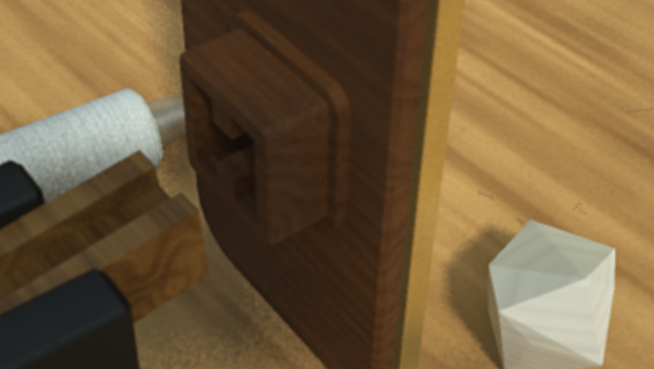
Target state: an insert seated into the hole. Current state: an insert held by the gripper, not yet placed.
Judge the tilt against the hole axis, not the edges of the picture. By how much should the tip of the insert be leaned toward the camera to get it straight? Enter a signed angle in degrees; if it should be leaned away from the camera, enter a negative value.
-2°
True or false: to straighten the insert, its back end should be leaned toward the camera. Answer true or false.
true
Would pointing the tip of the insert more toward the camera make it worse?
Yes
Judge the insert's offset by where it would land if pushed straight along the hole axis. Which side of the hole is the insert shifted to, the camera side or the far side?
The far side, 2.6 mm.
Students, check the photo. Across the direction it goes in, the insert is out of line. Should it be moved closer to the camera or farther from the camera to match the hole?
Closer
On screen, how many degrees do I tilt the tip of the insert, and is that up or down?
5°, down
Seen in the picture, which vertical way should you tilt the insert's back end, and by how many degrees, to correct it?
Up, 5°
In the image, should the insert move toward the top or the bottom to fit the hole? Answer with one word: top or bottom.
top
